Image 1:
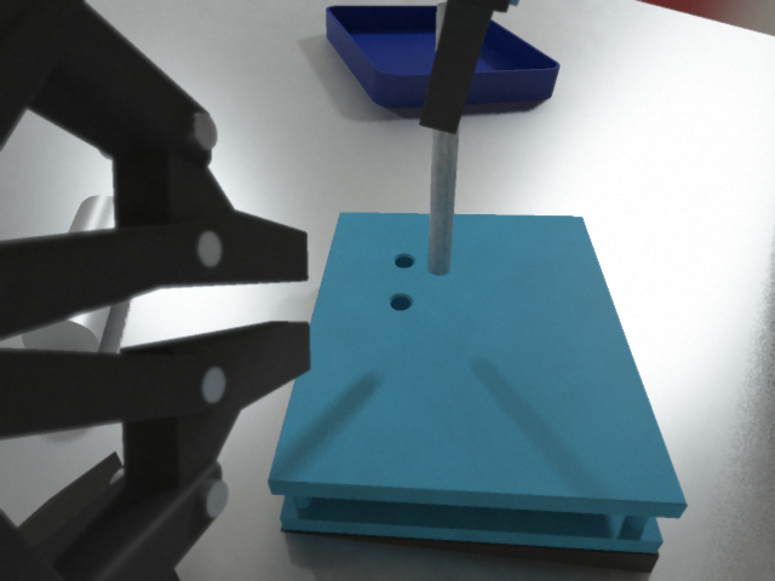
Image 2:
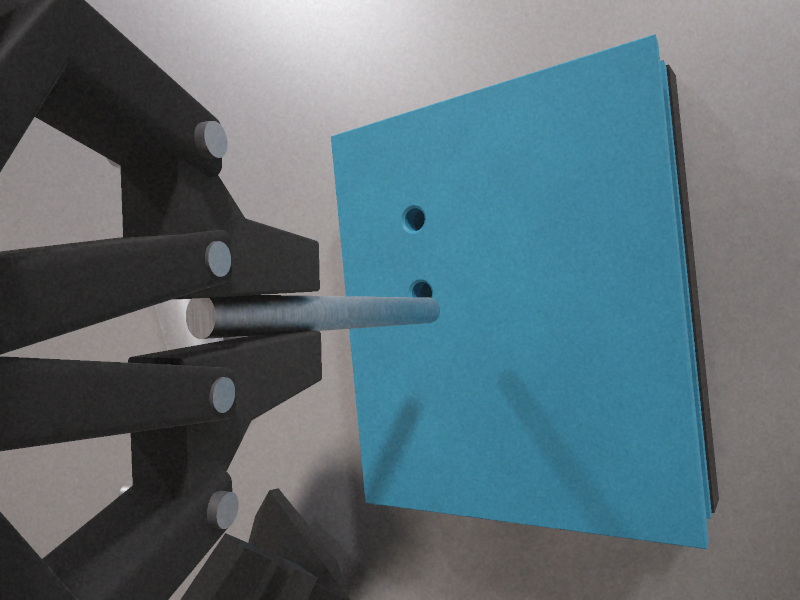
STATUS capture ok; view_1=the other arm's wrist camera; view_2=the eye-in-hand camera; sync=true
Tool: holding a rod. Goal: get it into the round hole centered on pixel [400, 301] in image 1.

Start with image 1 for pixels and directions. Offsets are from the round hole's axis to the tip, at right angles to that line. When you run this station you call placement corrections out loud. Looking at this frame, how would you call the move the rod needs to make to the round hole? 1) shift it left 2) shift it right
1

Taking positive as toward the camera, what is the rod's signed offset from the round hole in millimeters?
+5.5 mm

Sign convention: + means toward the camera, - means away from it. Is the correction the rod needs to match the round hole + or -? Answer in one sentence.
The correction is -.

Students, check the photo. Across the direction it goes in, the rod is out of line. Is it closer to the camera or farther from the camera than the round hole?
Closer

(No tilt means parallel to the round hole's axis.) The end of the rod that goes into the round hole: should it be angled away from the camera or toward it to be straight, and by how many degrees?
Away from the camera, 2.6°

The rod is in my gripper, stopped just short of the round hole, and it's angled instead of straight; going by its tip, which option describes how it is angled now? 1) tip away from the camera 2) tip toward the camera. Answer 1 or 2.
2

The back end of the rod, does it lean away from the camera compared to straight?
Yes
